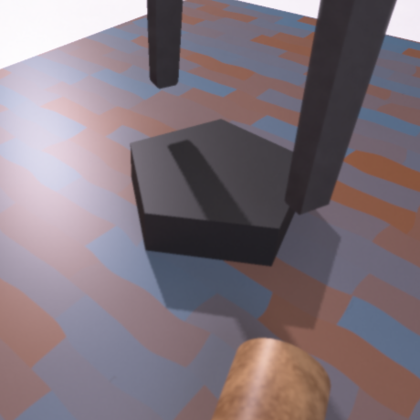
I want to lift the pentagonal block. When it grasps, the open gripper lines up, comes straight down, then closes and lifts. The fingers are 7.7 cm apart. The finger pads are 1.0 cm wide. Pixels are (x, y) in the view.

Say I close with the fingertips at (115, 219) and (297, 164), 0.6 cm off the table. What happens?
It's held firmly, and lifts cleanly.
